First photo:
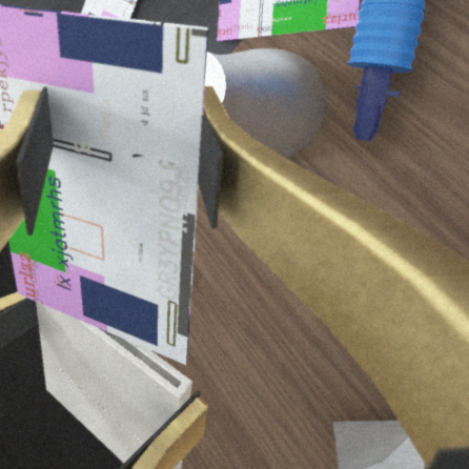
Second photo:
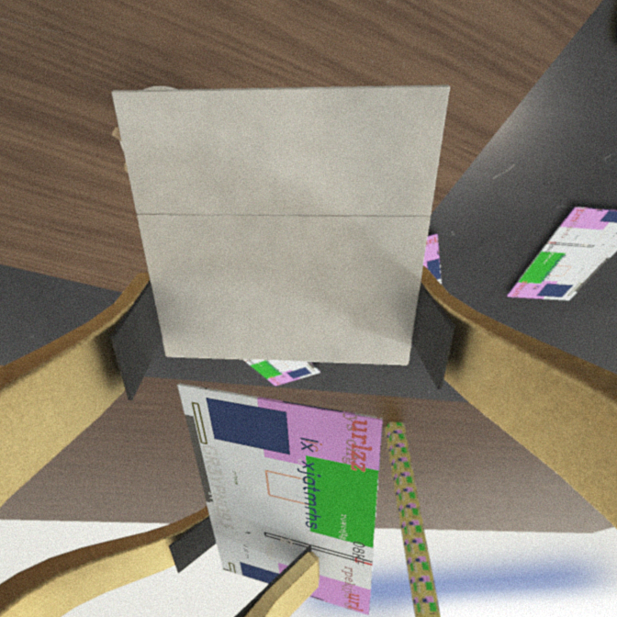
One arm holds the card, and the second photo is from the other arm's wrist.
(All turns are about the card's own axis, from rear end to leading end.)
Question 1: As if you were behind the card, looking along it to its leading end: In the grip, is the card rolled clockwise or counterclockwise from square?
clockwise
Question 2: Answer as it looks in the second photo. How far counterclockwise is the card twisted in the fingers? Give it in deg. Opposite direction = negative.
29
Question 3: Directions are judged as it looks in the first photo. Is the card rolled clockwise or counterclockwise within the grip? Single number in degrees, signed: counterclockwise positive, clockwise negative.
-29
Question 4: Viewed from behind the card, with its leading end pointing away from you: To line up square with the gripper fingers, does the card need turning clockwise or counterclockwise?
counterclockwise
